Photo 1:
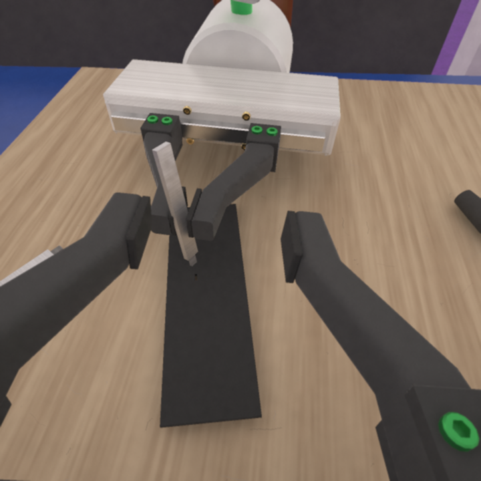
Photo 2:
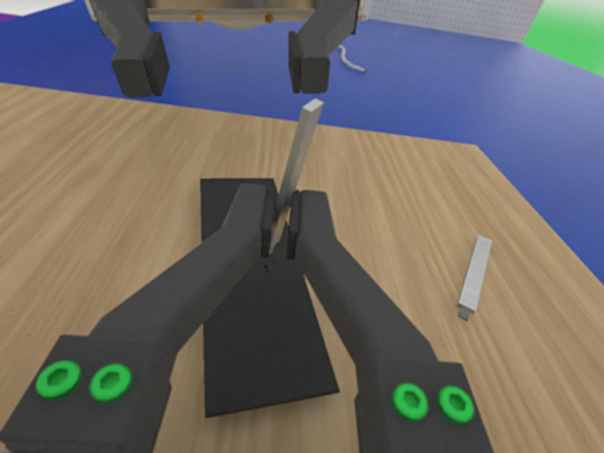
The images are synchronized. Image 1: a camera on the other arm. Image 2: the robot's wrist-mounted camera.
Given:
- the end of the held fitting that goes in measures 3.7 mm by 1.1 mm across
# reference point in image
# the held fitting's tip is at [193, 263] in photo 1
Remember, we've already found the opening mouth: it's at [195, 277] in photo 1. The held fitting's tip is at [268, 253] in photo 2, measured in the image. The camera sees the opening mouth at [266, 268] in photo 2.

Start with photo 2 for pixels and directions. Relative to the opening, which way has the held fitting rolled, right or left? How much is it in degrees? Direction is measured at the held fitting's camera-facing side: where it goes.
Can't tell exactly from this view: probably between 64° left and 30° left. A closer look or another angle would help.
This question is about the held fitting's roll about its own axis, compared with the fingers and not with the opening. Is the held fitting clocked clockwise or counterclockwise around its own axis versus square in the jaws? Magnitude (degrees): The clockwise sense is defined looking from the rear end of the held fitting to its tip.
Hard to tell from this view: somewhere between 37° clockwise and 2° clockwise. I'd look again from closer, or from another side.
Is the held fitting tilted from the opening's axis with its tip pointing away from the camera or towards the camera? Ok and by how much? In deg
8° away
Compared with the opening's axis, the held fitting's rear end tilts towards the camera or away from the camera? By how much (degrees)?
8° towards
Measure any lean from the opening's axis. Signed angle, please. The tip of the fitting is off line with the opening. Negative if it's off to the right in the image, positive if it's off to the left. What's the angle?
6°
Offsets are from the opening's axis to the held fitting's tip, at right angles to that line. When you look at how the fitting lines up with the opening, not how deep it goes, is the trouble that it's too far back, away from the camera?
No
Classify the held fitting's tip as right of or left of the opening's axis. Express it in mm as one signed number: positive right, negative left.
+0.3
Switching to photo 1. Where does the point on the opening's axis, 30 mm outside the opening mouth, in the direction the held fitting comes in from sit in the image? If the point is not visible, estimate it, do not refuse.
[188, 239]
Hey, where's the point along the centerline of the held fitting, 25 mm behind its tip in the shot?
[182, 224]
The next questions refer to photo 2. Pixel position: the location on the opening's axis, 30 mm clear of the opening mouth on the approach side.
[272, 209]
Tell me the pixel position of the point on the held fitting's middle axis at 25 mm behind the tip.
[282, 208]
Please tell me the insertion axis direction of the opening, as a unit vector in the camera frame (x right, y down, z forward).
[-0.14, 0.76, 0.63]
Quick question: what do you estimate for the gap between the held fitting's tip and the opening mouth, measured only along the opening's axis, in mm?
9.9
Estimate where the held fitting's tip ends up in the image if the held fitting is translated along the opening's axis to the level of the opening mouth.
[266, 270]
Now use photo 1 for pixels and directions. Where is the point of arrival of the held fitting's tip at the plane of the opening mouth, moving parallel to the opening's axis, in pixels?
[195, 275]
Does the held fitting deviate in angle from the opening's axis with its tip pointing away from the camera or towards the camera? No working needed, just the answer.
towards
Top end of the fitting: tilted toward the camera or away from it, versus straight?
Away
